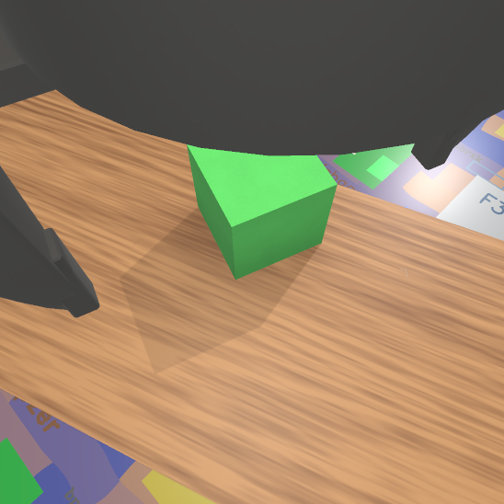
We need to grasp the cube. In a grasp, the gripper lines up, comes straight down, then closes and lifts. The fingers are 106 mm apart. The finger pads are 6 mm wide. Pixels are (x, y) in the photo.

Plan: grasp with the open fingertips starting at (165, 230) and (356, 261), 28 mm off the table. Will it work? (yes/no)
no
